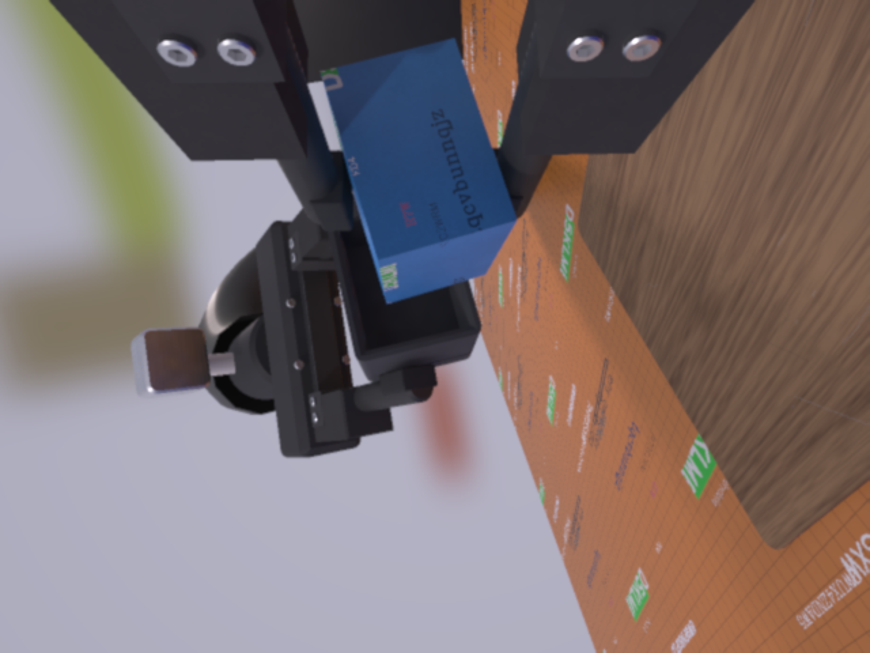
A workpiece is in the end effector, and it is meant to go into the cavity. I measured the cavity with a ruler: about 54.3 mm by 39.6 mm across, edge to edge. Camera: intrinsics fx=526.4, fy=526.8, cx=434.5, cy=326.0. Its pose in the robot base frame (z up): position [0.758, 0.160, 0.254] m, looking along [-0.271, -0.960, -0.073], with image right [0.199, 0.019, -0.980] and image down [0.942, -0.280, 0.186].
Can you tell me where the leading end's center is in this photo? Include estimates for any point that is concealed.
(415, 220)
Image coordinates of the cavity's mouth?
(401, 270)
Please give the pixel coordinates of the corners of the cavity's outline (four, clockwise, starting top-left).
(335, 218), (434, 197), (470, 324), (365, 349)
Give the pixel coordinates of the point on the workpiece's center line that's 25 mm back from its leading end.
(416, 190)
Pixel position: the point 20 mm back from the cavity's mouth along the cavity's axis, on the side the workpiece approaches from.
(399, 247)
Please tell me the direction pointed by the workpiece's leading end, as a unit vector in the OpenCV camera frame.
[-0.05, 0.15, 0.99]
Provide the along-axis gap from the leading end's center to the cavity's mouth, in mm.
28.9
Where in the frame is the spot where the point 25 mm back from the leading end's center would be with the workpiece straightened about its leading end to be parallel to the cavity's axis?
(414, 179)
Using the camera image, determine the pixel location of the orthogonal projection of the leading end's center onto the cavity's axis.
(398, 236)
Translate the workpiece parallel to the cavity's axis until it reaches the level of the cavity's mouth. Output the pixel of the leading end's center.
(415, 256)
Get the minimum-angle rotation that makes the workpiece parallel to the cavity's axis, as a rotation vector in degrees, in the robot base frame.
[0, 0, 8]
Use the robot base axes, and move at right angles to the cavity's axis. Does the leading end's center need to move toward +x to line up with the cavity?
yes
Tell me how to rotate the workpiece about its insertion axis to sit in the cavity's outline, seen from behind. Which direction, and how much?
Clockwise, 3.3 degrees
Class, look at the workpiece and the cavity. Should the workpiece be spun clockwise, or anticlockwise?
clockwise
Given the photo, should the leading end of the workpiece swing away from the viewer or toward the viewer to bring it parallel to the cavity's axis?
toward
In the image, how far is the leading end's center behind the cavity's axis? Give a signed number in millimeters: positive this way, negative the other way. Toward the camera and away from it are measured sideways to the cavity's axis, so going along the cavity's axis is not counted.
5.3
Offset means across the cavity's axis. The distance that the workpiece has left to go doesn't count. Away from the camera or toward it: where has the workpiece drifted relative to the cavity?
Away from it
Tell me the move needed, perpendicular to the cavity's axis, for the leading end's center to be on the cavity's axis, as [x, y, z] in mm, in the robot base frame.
[4.5, 0.1, 6.5]
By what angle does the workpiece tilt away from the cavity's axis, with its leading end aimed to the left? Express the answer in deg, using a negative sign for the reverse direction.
0.8
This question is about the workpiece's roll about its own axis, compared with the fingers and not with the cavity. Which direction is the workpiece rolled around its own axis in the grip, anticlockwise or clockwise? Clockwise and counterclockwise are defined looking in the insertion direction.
anticlockwise
